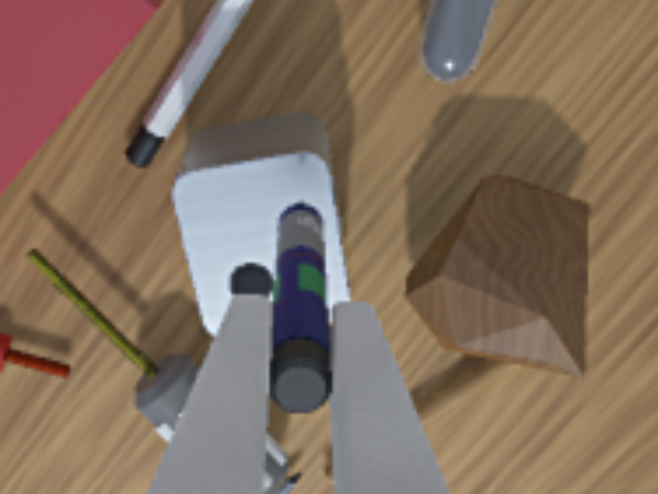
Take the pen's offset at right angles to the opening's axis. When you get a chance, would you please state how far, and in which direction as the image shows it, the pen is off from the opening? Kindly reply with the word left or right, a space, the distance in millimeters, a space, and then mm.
right 10 mm
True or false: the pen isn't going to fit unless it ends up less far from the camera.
False
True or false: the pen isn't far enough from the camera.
True
